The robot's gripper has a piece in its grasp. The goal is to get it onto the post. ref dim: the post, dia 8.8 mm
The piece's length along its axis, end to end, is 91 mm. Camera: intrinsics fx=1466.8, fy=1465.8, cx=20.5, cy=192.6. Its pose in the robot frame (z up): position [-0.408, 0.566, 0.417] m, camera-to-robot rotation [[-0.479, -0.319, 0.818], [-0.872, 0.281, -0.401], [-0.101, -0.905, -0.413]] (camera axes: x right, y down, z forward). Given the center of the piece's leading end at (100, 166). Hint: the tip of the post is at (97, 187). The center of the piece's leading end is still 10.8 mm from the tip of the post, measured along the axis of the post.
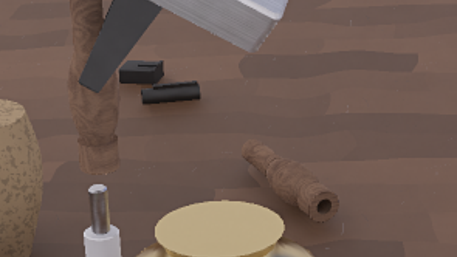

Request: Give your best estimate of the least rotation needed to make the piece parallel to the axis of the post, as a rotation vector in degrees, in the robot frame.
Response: [0, 0, 0]
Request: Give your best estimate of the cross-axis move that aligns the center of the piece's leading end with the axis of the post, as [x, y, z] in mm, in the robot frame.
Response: [2.1, 1.1, 0.0]
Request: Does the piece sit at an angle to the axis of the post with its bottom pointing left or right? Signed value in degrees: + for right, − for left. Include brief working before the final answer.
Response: Bottom at (100, 166)
50 mm back along its center line: (91, 64)
If it were straight, that would be at (91, 64)
The difference has a component of 0.0 px right
At about 2.25 px/mm, that's 0.0 / 2.25 = 0.0 mm
Its tail end leans asin(0.0 / 50) = 0° that way
Answer: 0
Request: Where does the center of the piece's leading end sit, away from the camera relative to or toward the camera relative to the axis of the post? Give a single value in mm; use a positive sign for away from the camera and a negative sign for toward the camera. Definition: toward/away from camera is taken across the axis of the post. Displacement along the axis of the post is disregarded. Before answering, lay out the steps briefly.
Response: Bottom at (100, 166), post at (97, 187)
Gap along the axis ≈ 10.8 mm
Pushed straight on, it lands at (101, 188)
Its miss has a component of 1.1 px toward the camera
Scale that way ≈ 0.9 px/mm
Offset = 1.1 / 0.9 = 1.2 mm
Answer: -1.2
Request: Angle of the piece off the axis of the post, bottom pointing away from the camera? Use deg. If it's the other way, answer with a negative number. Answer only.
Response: 0
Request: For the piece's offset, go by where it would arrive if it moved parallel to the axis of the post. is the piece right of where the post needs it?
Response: yes
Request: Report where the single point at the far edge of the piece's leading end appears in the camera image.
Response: (99, 158)
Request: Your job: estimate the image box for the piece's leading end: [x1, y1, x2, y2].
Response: [80, 158, 120, 175]
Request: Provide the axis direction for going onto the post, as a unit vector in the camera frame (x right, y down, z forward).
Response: [0.10, 0.91, 0.41]
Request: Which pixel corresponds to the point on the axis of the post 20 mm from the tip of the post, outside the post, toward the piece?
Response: (93, 147)
